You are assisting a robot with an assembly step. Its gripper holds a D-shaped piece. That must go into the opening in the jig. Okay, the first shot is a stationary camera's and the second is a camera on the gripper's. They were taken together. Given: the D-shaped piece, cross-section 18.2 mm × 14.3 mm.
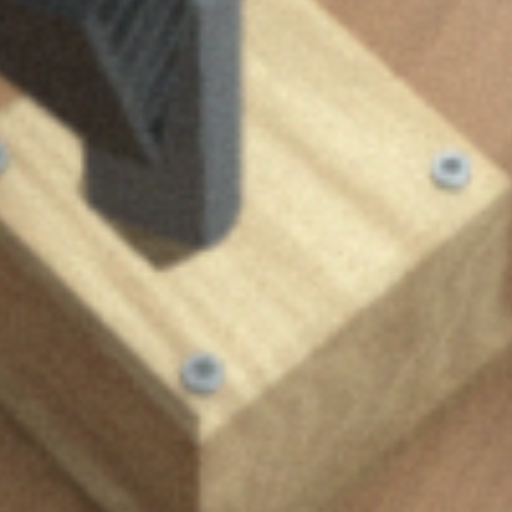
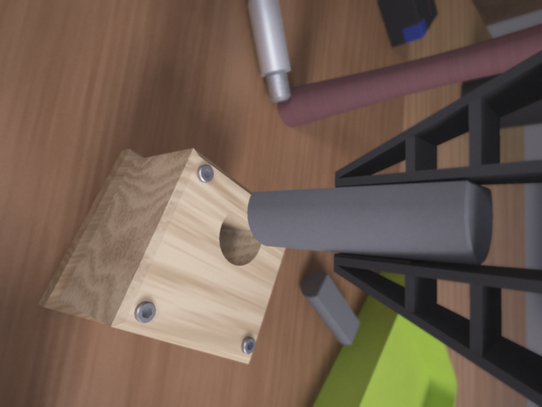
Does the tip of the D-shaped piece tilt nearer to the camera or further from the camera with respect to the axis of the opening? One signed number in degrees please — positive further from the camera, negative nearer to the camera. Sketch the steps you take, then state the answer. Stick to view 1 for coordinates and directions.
If it were straight, the D-shaped piece would be seen about 30° from end-on
It's seen about 30° from end-on
Its back end leans 30 - 30 = 0°
So: 0
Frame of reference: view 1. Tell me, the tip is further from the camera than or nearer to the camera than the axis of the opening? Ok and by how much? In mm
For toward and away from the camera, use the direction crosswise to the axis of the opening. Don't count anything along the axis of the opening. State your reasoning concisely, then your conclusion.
View 1: tip at [165, 196], opening at [147, 204]
View 2: tip at [270, 212], opening at [242, 236]
Let g be the gap along the axis, d the offset away from view 1's camera, and s the offset to the right in view 1
s ≈ 2.1 mm
In view 1 it looks 0.7 mm out along the axis: 0.5 g + 0.87 d = 0.7
In view 2 it looks -7.0 mm across the axis (down is positive): 0.86 d + 0.52 s = -7.0
Solving: g = 17.8 mm, d = -9.4 mm
So: Nearer, 9.4 mm
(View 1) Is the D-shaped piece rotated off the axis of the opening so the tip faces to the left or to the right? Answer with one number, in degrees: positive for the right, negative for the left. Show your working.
Tip at [165, 196]
10 mm back along its center line: [163, 152]
If it were straight, that would be at [163, 152]
The difference has a component of 0.0 px to the left
At about 8.97 px/mm, that's 0.0 / 8.97 = 0.0 mm
Its back end leans asin(0.0 / 10) = 0° that way
So: 0
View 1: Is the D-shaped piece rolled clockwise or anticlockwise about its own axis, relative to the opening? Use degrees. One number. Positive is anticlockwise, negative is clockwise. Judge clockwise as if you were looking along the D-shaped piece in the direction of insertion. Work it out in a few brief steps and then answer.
Across its tip, its midline runs from [97, 172] to [233, 221]
Matched to the opening, that would run from [116, 149] to [214, 244]
So it's rolled about 25° anticlockwise
So: 25
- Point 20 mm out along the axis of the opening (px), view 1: [142, 118]
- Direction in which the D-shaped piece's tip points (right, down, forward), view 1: [-0.09, 0.61, 0.79]
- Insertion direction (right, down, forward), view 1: [-0.09, 0.61, 0.79]
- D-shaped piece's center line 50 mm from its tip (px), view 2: [474, 213]
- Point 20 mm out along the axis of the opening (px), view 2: [290, 240]
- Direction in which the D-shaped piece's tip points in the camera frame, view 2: [-0.74, 0.02, 0.68]
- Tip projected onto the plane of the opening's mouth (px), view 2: [227, 212]
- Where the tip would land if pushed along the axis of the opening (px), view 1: [168, 272]
